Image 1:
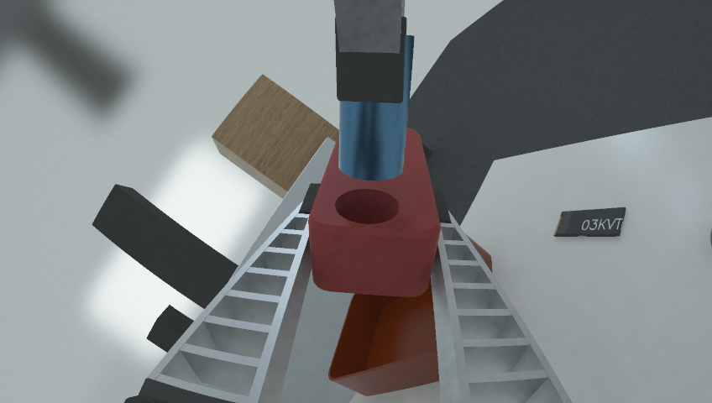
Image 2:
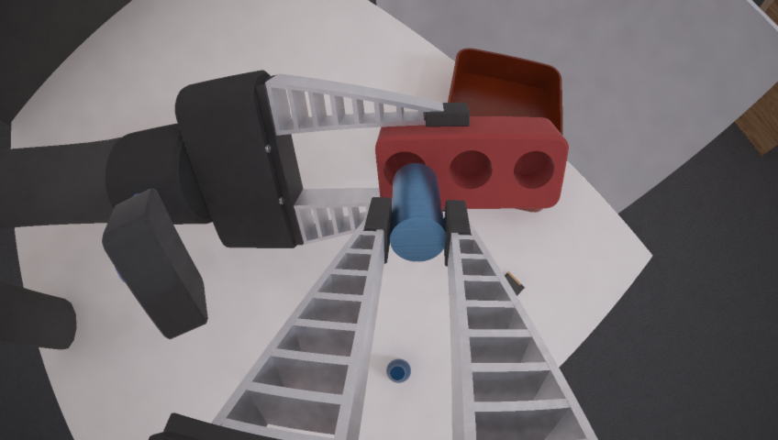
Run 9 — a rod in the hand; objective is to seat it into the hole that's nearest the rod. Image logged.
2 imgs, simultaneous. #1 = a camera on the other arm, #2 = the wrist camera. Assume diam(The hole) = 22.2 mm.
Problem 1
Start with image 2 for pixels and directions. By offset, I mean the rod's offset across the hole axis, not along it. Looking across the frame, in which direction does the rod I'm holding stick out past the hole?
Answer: To the right.

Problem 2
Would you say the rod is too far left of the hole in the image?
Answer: No

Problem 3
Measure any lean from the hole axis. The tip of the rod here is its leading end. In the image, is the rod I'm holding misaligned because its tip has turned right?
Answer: No

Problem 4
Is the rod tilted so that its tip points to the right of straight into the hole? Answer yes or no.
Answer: no

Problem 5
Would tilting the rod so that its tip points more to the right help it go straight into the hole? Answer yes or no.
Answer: yes
